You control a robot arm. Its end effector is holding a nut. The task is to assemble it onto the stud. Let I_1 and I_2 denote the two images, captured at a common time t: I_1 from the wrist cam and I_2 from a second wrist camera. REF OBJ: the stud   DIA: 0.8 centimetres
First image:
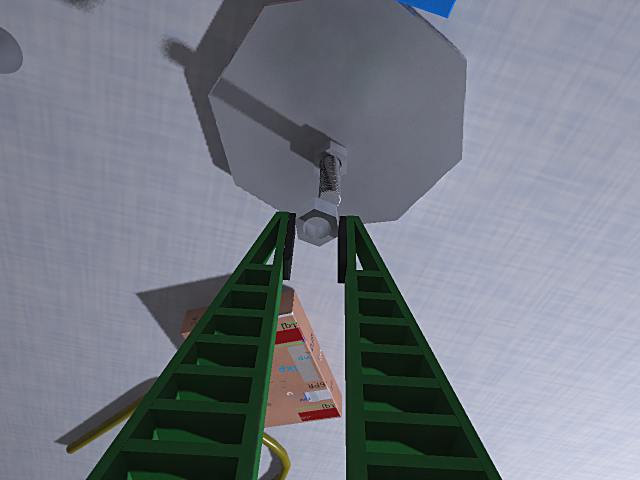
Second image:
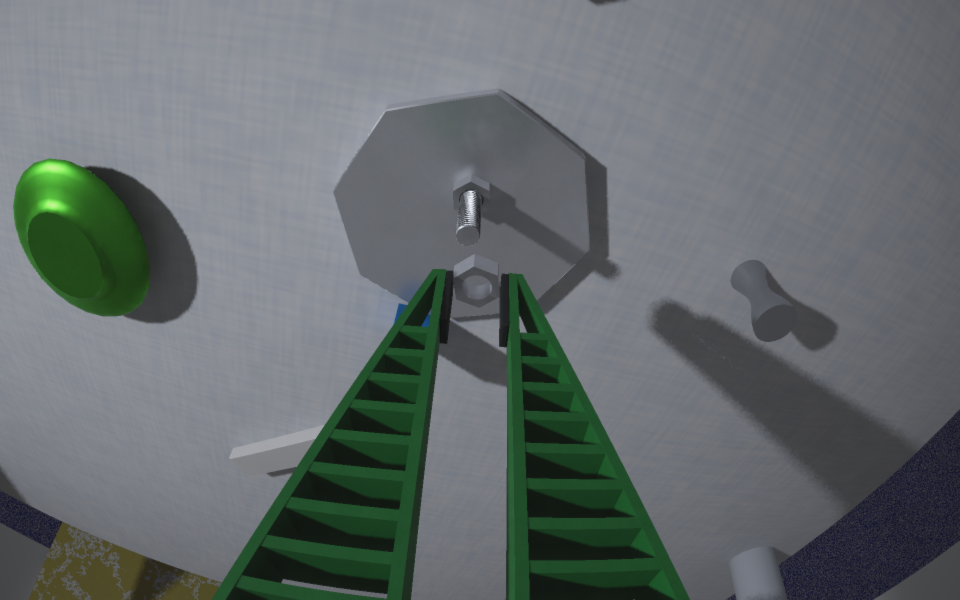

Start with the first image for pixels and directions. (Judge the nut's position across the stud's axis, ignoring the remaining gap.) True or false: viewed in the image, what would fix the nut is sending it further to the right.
True
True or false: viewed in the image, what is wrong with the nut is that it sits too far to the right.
False
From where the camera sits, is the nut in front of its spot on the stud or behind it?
in front
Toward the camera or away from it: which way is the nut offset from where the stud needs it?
Toward
